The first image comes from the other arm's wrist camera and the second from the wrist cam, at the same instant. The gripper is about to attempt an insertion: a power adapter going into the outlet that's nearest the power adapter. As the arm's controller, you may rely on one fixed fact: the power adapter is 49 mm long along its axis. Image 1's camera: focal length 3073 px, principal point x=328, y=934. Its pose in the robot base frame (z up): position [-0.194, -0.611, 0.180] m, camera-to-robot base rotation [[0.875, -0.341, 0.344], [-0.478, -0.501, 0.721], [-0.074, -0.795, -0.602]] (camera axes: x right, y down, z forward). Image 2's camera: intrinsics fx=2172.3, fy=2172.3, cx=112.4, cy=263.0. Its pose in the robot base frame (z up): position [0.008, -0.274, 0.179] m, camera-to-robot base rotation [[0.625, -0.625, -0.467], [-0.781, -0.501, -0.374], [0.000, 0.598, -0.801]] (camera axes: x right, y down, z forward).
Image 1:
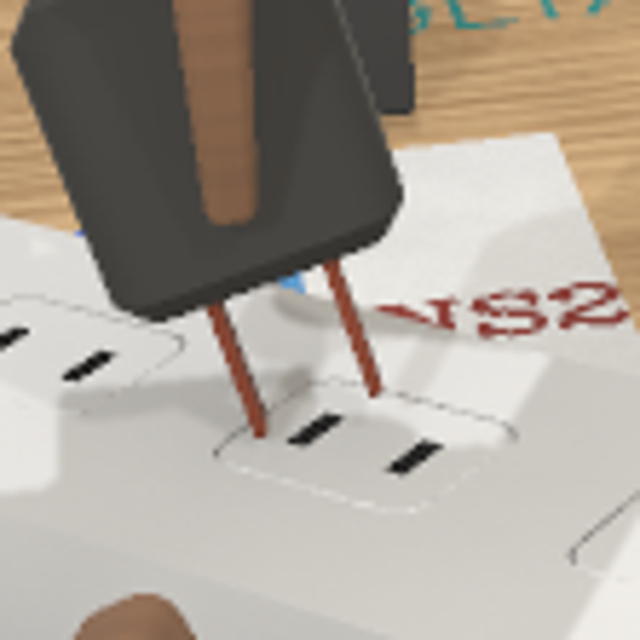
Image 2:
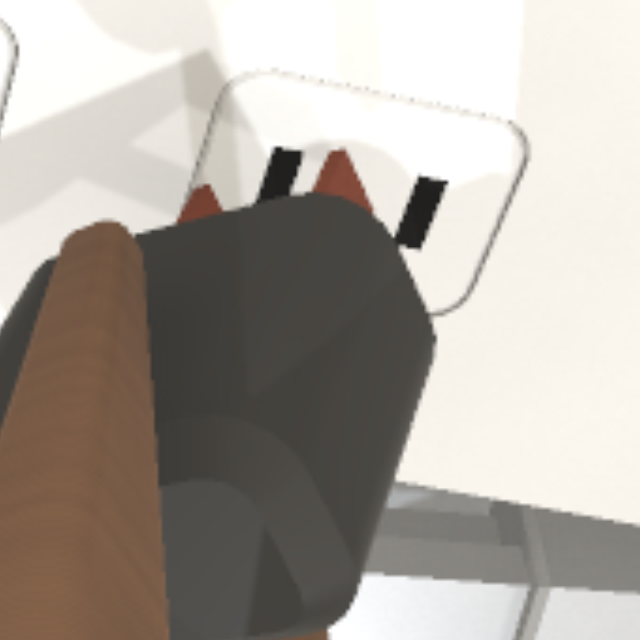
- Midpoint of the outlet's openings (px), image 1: x=364, y=443
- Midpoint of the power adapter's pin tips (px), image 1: x=319, y=408
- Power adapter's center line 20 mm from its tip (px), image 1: x=252, y=231
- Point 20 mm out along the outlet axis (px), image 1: x=351, y=266
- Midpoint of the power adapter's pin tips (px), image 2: x=284, y=197
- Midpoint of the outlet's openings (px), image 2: x=348, y=199
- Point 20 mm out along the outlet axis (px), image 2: x=371, y=346
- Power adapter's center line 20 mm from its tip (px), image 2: x=221, y=332
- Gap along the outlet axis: 2.3 mm
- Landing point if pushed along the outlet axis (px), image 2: x=282, y=181
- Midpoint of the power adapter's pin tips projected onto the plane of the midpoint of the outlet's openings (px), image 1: x=320, y=428
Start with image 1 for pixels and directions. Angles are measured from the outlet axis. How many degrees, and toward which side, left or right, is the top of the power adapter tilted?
15 degrees, left
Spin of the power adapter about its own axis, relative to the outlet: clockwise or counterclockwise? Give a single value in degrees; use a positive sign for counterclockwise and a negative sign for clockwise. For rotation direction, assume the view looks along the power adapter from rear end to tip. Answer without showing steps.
40
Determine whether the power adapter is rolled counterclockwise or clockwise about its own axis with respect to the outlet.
Counterclockwise
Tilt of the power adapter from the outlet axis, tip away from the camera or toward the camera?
Toward
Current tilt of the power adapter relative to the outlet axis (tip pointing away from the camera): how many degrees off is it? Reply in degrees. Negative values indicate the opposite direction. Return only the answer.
-9
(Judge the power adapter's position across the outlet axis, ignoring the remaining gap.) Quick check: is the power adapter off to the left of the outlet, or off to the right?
It's off to the left.
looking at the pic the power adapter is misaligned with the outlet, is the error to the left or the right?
to the left
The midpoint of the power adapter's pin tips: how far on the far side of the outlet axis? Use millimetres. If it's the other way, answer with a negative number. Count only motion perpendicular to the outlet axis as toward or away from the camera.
4.1
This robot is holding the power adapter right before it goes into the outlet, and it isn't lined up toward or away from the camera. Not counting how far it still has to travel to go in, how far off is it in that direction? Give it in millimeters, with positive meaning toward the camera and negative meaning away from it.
-4.1 mm
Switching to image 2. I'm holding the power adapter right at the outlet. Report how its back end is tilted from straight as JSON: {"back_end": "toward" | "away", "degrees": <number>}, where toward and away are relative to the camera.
{"back_end": "toward", "degrees": 5}
